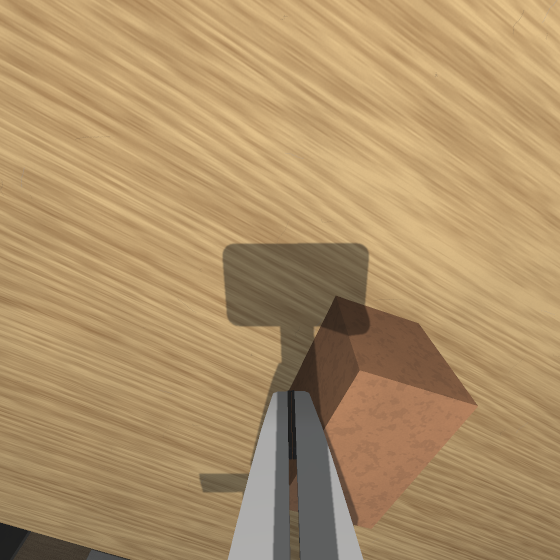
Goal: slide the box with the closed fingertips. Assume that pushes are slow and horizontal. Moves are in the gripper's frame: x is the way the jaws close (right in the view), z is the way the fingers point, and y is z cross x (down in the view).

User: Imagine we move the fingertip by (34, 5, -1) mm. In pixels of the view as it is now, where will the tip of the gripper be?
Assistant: (370, 403)

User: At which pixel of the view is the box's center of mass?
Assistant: (353, 408)

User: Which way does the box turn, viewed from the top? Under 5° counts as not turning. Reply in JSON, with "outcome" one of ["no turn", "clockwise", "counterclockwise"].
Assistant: {"outcome": "clockwise"}

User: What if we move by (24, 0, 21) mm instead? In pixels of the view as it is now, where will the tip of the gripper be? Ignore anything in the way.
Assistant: (341, 355)

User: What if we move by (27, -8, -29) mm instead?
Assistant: (376, 460)

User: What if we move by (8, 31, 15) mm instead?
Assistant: (307, 405)

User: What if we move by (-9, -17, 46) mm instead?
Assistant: (271, 296)
